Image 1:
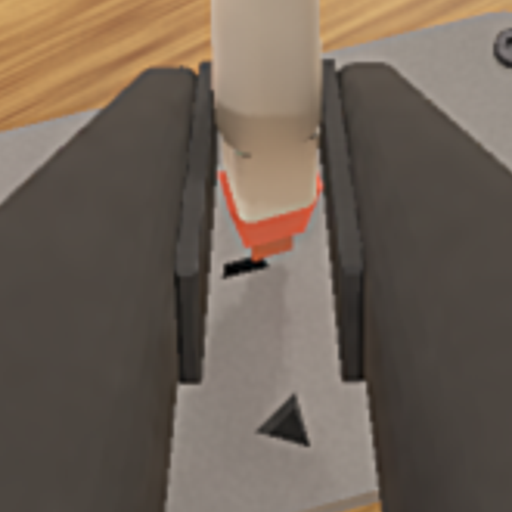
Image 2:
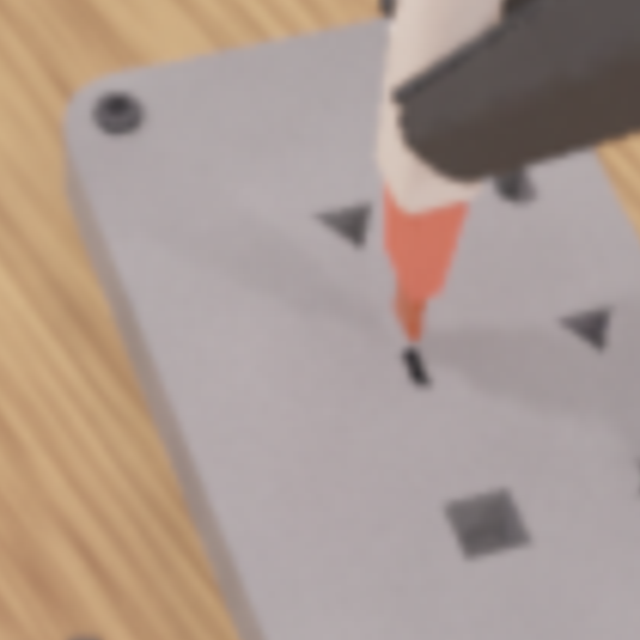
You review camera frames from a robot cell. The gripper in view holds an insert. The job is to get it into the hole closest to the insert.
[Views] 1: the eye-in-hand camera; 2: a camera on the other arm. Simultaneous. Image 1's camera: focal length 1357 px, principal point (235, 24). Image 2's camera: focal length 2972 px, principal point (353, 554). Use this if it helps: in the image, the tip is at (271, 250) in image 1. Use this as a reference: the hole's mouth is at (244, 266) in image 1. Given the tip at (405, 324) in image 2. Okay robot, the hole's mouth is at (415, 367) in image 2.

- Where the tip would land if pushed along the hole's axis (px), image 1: (271, 258)
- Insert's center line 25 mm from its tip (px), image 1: (269, 159)
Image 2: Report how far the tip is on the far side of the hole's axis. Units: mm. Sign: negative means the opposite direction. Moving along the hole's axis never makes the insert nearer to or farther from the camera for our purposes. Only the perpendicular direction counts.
2.7
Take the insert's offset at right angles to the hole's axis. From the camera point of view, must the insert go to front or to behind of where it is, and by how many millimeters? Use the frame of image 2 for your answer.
To front, 2.7 mm
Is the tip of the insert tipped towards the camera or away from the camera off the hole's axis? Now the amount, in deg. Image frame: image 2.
0°
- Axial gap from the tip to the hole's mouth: 2.5 mm
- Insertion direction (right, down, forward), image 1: [0.03, 0.47, 0.88]
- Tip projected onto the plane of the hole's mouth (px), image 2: (403, 342)
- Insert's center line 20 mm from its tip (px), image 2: (426, 175)
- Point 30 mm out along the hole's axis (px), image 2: (448, 140)
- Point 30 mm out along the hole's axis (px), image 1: (235, 158)
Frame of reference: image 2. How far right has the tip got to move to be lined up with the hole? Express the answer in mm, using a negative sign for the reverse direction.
1.4
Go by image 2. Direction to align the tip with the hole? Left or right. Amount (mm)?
1.4 mm right
